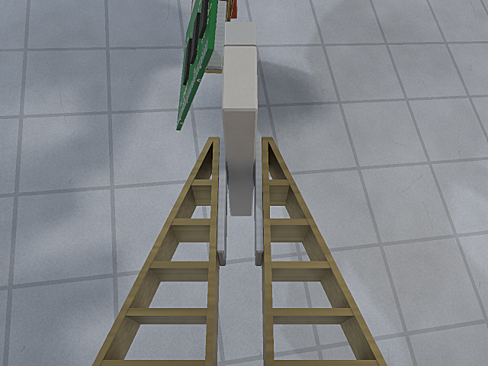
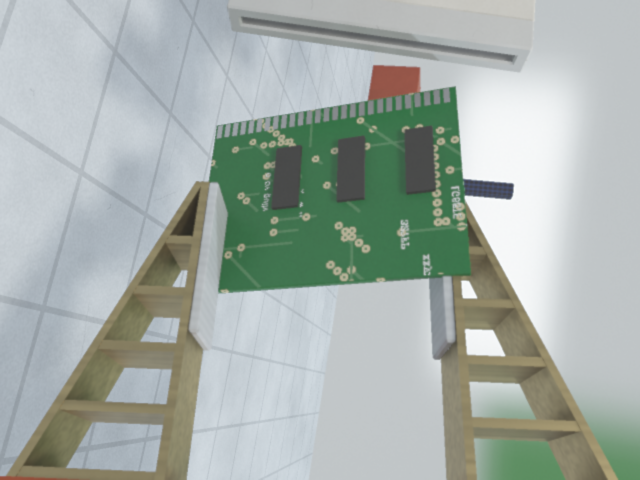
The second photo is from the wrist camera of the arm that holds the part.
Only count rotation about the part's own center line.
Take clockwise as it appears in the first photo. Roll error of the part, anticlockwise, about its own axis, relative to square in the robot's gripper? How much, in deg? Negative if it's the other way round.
-17
